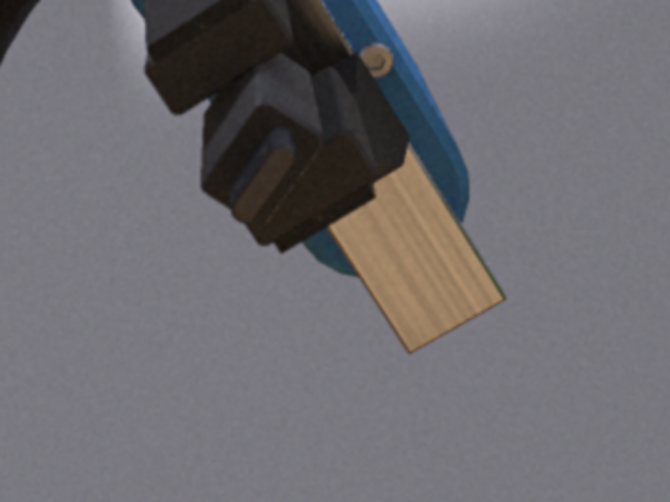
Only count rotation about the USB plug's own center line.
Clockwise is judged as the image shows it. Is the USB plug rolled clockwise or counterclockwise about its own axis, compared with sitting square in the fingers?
Counterclockwise

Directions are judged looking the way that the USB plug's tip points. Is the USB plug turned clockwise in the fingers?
Yes

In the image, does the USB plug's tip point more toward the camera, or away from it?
Toward
